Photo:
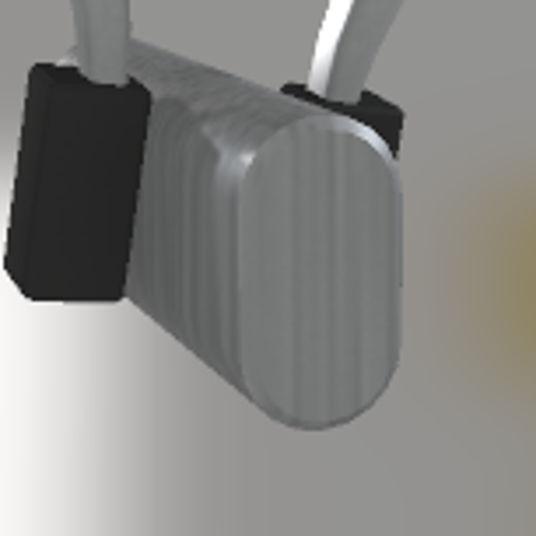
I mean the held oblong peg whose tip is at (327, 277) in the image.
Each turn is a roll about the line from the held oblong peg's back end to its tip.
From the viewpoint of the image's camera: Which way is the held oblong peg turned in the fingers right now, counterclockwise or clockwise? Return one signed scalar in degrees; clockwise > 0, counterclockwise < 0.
-7
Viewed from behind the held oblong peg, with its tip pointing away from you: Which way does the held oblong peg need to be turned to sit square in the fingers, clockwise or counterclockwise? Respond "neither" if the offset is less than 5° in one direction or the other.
Counterclockwise
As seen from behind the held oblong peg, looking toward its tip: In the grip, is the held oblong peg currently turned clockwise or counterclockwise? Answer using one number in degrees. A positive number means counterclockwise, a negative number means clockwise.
-7
